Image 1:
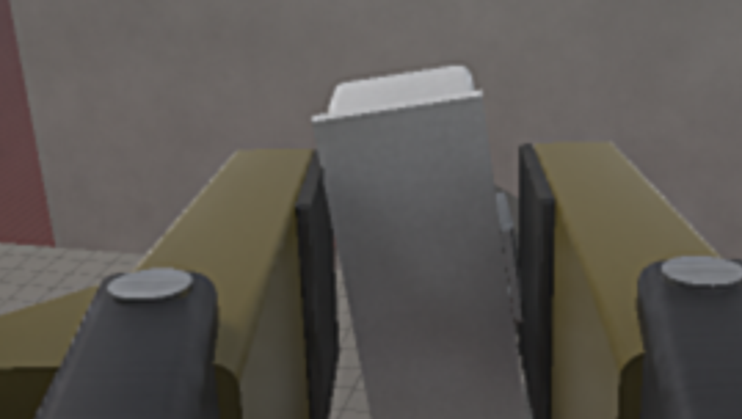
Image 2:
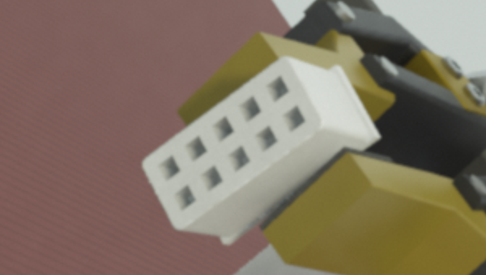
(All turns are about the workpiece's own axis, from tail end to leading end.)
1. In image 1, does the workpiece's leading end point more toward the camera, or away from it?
away
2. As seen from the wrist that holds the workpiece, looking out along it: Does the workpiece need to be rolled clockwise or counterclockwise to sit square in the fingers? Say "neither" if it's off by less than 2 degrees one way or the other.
clockwise
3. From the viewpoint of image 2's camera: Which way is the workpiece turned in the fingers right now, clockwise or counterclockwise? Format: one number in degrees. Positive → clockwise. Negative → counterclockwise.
8
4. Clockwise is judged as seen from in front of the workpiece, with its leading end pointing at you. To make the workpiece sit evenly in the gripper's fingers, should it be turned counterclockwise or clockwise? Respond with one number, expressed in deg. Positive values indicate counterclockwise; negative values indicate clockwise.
8
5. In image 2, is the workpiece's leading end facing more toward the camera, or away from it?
toward
